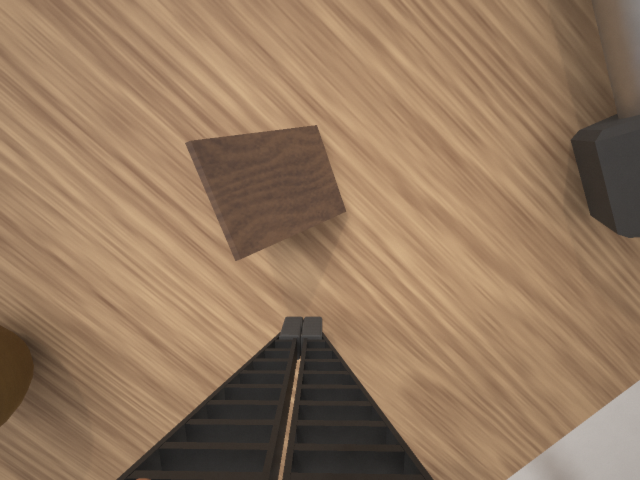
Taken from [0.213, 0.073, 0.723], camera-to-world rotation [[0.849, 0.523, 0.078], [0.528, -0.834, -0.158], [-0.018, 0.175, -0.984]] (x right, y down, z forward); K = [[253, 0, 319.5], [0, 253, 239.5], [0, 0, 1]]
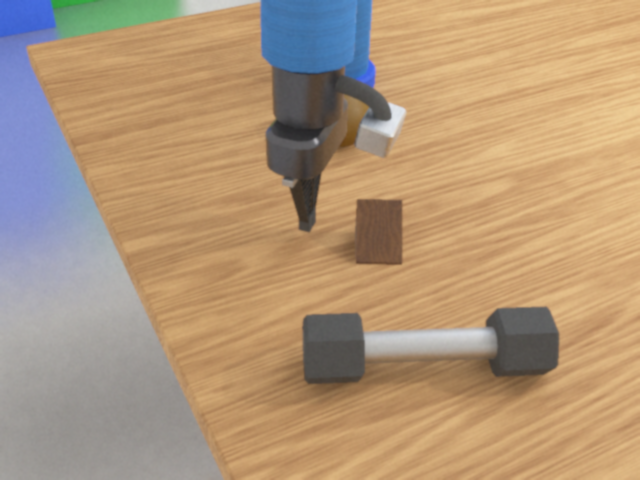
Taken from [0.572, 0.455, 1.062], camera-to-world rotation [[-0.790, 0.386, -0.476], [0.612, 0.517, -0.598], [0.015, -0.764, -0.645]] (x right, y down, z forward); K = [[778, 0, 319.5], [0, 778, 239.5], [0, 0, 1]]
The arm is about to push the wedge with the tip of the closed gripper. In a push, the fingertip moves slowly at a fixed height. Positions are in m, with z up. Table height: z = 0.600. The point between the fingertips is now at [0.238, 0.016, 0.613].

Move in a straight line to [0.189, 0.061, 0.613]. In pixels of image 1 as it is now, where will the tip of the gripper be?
[262, 190]

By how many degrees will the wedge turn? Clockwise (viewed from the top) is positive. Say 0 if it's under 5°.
22
